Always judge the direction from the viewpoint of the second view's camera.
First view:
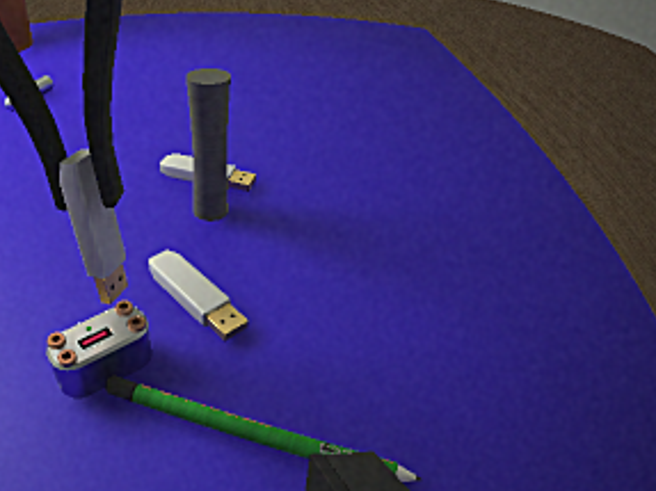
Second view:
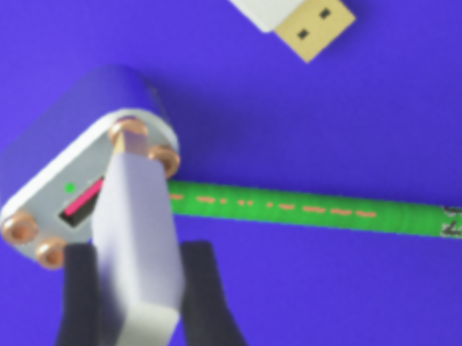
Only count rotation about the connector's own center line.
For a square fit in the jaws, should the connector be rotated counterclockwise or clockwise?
counterclockwise
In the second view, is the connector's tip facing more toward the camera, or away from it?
away
